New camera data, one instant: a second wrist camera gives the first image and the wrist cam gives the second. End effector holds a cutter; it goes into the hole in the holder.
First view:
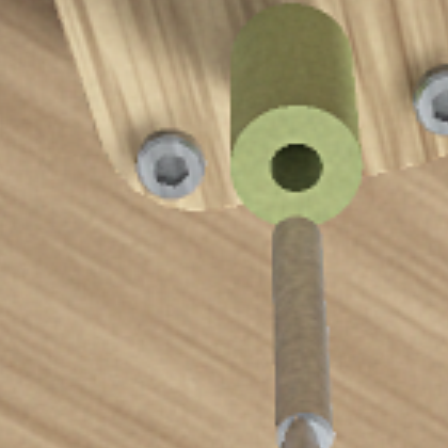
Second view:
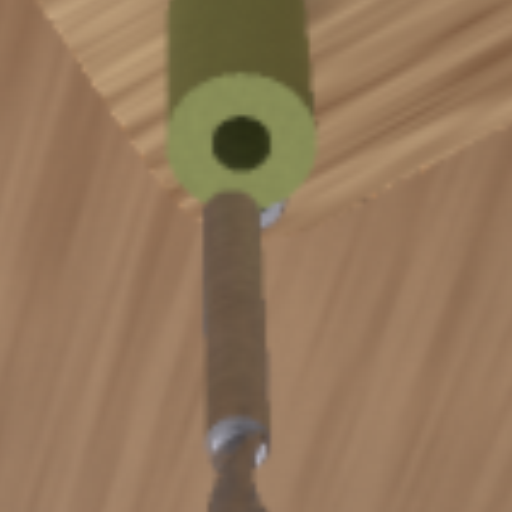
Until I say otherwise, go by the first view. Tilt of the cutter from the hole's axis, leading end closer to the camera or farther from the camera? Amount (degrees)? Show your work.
If it were straight, the cutter would be seen about 27° from end-on
It's seen about 27° from end-on
Its rear end leans 27 - 27 = 0°
=> 0°
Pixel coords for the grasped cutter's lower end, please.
[296, 236]
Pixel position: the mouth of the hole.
[296, 167]
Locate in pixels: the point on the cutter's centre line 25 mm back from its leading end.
[304, 415]
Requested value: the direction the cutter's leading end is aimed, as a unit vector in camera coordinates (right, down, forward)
[-0.03, -0.62, 0.78]
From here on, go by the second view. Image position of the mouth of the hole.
[241, 144]
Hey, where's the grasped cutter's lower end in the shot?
[231, 213]
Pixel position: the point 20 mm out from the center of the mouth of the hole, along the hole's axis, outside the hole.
[247, 291]
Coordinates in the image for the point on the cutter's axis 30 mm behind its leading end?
[239, 467]
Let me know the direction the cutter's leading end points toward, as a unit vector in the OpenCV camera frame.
[-0.03, -0.62, 0.78]
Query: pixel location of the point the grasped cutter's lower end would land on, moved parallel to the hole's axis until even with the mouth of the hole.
[229, 144]
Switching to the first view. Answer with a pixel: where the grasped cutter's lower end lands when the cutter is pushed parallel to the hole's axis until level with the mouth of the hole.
[293, 177]
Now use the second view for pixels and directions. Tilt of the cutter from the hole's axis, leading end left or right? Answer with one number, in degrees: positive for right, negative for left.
0
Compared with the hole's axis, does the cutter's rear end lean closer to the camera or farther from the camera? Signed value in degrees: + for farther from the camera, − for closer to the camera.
0
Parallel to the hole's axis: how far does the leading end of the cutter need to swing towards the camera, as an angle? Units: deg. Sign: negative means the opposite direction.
0
